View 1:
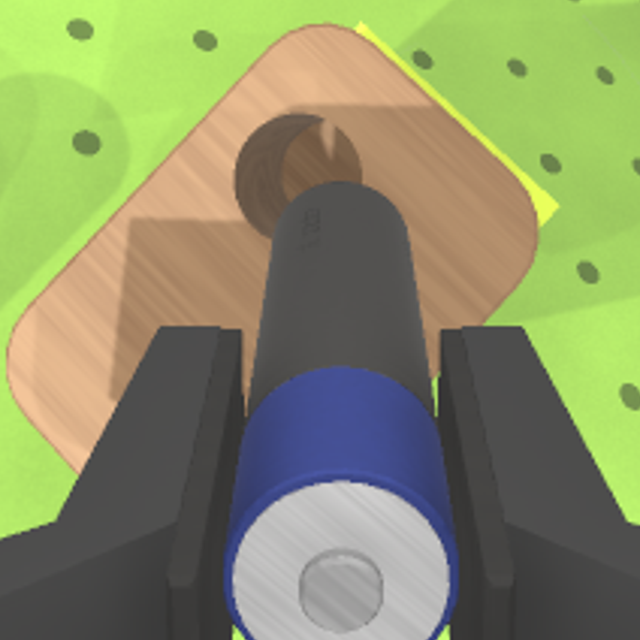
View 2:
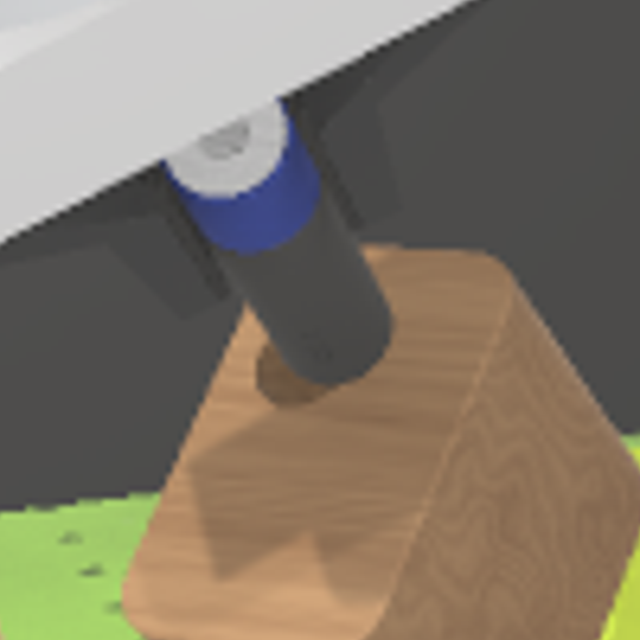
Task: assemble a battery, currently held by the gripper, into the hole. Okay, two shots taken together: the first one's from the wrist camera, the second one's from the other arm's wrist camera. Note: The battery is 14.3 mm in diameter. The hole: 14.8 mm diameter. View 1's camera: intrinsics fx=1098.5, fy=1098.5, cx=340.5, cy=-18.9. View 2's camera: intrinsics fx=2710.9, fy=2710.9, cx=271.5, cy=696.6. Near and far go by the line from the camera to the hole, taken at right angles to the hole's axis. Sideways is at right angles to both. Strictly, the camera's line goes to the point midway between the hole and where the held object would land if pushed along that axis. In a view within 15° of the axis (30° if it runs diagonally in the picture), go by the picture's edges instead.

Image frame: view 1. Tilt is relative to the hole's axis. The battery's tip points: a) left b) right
a
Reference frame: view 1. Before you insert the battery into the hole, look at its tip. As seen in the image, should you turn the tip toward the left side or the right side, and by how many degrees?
The right side, 7 degrees
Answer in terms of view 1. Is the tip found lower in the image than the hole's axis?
Yes
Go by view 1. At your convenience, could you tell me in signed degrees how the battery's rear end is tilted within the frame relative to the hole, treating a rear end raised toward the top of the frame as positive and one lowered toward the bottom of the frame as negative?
-18°
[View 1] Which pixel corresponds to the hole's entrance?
[297, 179]
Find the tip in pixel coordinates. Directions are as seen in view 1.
[341, 245]
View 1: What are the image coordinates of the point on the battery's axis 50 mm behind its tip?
[341, 582]
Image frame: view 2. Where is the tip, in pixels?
[335, 331]
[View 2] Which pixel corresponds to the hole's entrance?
[307, 356]
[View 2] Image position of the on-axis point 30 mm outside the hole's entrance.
[189, 210]
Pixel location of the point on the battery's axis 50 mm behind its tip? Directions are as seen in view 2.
[225, 138]
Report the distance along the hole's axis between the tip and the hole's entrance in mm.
7.5 mm
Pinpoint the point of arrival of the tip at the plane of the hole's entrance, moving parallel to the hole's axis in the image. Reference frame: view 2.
[363, 366]
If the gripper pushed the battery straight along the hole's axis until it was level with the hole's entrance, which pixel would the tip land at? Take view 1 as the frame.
[349, 239]
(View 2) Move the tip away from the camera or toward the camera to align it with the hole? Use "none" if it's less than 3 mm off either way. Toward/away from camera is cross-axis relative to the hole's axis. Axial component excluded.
Away
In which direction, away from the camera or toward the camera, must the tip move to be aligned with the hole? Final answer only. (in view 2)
Away
